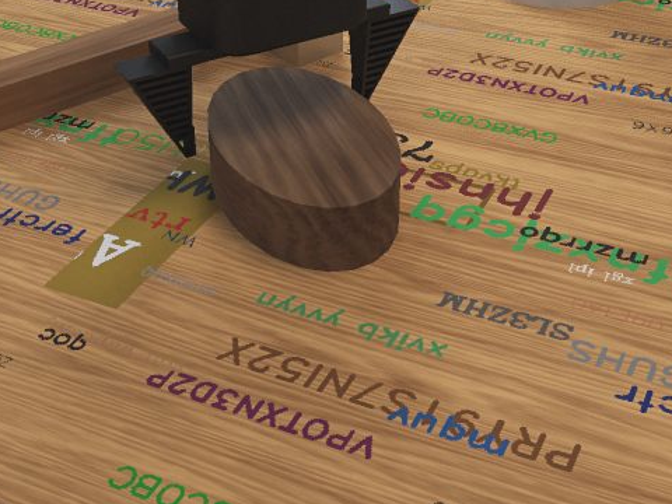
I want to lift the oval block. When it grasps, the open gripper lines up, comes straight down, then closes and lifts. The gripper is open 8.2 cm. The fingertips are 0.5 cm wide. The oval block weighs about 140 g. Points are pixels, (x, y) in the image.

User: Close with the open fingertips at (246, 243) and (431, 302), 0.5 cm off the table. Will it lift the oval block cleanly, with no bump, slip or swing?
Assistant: No.
